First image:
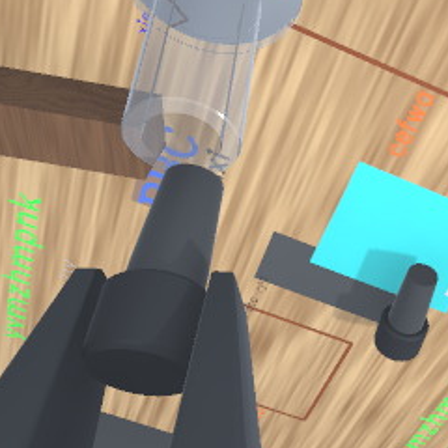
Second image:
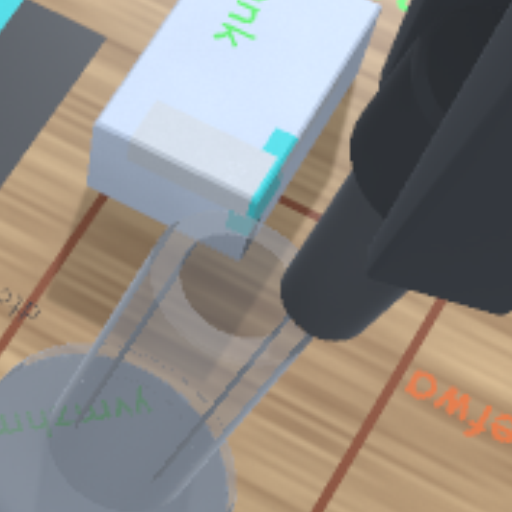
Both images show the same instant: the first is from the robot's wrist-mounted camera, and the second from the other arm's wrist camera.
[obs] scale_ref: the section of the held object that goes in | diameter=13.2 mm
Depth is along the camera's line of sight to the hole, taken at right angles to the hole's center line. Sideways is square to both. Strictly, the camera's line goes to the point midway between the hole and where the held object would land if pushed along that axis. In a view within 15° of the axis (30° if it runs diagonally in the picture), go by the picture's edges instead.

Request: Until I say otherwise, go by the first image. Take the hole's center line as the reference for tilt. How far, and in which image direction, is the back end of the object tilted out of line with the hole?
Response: 4° to the left
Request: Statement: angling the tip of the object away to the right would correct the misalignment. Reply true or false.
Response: false
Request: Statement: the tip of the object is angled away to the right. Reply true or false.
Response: true
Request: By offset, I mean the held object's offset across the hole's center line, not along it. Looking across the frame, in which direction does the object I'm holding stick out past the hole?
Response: To the right.
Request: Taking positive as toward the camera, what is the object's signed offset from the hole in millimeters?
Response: -9.2 mm
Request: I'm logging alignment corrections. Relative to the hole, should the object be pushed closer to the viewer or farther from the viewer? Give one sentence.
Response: It should be pushed closer to the viewer.
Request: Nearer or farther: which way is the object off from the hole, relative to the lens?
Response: Farther
